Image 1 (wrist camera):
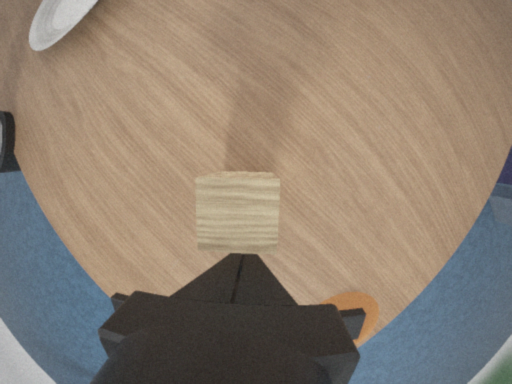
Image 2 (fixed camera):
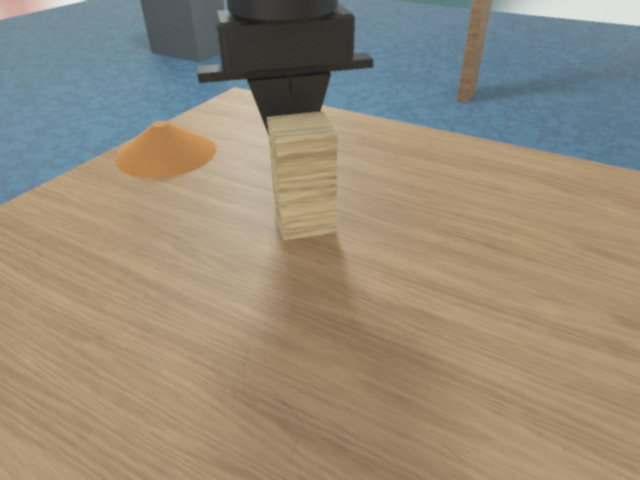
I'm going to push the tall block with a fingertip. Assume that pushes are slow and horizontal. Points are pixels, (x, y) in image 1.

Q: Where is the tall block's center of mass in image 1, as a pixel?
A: [243, 202]
